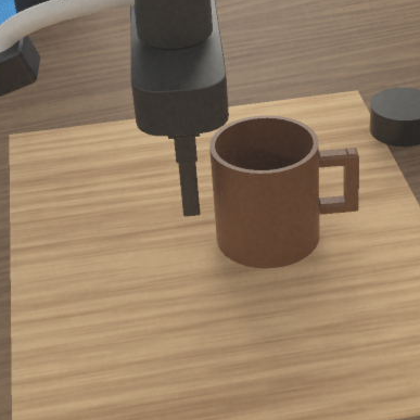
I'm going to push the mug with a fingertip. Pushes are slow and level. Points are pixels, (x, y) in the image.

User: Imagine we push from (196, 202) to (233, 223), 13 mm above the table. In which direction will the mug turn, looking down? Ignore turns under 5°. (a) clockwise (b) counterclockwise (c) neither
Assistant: b
